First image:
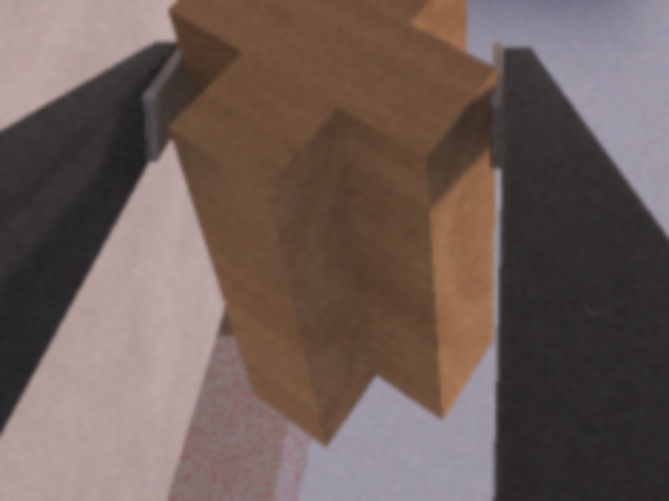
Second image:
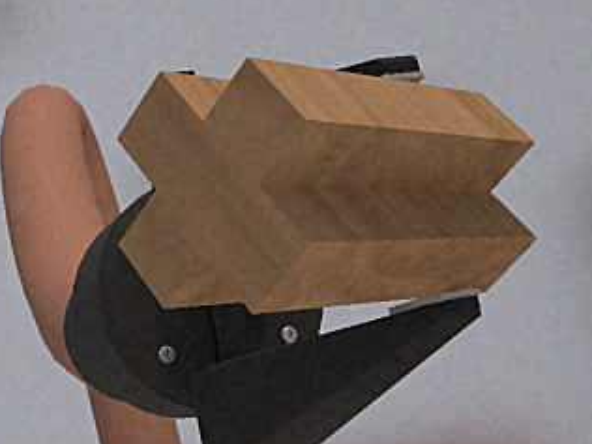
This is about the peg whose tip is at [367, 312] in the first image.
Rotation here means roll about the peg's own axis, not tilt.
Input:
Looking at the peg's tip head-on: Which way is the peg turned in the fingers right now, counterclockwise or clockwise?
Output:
Counterclockwise

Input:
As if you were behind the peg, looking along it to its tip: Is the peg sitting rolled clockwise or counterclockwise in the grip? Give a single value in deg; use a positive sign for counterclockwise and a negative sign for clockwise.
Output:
-31

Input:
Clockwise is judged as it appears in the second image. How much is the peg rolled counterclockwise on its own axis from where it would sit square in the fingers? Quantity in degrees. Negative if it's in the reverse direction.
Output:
31

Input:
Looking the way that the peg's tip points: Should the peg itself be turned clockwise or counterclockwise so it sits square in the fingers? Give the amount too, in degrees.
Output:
31° counterclockwise
